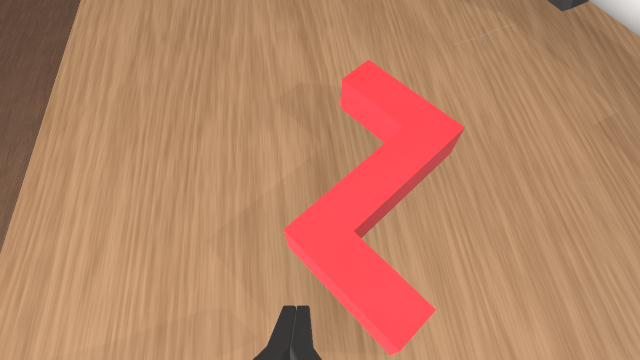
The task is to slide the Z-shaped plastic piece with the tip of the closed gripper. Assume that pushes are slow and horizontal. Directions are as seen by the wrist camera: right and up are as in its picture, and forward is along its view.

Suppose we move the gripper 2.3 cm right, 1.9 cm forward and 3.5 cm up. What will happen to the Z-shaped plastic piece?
It slides along with almost no turn.
